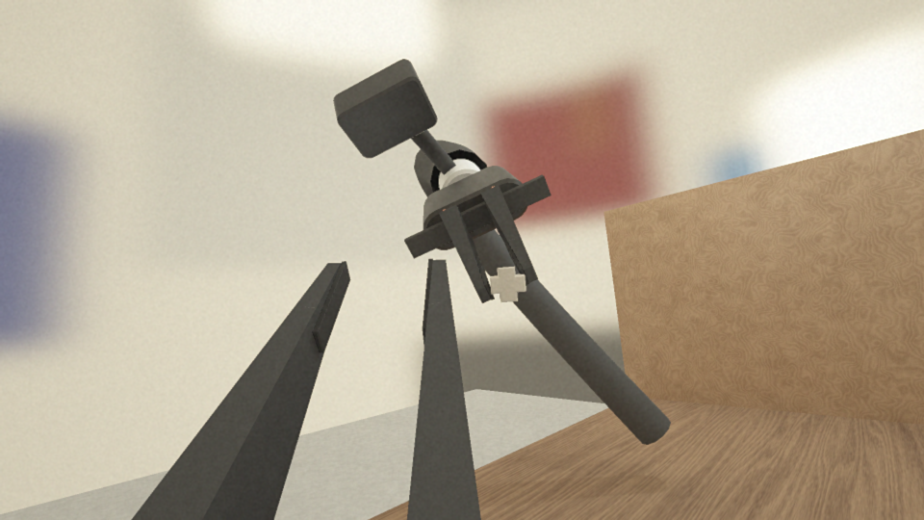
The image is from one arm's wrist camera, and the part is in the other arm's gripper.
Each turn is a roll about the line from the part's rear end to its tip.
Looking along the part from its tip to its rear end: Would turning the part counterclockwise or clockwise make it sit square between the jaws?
Counterclockwise
